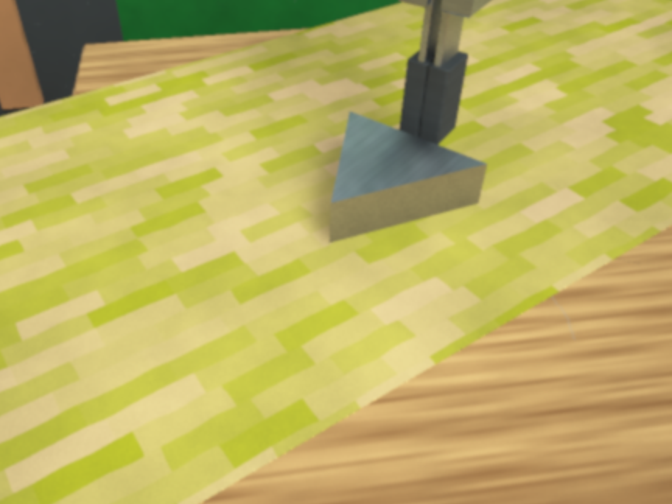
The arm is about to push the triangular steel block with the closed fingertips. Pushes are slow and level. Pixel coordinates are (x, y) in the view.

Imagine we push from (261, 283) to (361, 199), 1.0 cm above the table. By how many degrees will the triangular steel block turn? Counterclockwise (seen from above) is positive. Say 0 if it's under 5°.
0
